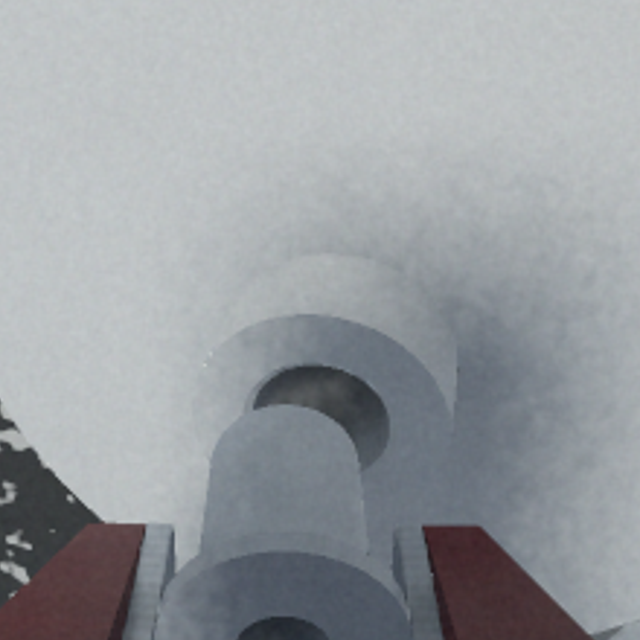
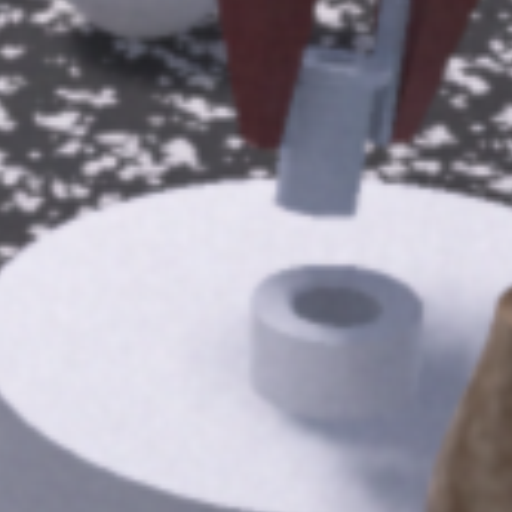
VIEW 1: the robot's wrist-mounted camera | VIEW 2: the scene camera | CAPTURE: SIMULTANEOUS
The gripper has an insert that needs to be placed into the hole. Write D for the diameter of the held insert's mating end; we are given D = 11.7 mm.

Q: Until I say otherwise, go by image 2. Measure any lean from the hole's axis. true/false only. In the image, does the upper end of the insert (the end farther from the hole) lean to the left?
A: false

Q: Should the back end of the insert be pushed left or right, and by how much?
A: Left, 5°
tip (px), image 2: (315, 207)
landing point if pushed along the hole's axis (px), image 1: (312, 381)
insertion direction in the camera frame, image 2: [-0.02, 0.93, 0.36]

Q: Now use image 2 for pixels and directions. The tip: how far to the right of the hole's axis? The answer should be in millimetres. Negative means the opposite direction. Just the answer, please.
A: -4

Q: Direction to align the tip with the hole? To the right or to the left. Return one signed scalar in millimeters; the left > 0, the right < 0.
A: -4
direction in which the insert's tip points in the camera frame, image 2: [-0.12, 0.98, 0.16]

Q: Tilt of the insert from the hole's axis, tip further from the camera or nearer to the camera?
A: nearer
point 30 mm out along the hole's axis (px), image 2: (347, 107)
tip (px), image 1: (284, 469)
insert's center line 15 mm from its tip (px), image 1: (283, 589)
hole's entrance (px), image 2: (336, 303)
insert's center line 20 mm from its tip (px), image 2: (334, 68)

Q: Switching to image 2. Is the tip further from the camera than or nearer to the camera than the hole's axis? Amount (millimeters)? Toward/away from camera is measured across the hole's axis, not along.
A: further, 4 mm

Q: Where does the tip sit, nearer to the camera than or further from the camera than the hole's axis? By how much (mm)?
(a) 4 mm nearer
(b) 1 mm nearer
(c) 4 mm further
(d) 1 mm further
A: c
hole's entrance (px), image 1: (319, 428)
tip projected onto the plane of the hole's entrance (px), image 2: (311, 289)
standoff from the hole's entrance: 13 mm
